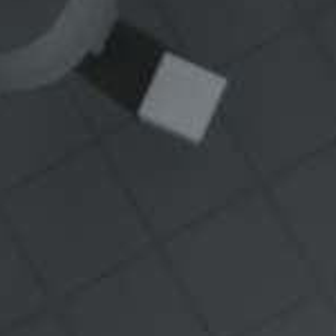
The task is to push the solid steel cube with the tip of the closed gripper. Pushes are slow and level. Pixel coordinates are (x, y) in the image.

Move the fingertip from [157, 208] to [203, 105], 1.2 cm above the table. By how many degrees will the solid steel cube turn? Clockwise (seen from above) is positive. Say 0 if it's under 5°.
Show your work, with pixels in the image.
In the image, it goes mostly up.
The center of mass is at [182, 100].
The push's line passes right of the center of mass.
Pushing up, right of the center of mass, turns it counterclockwise.
Answer: -31
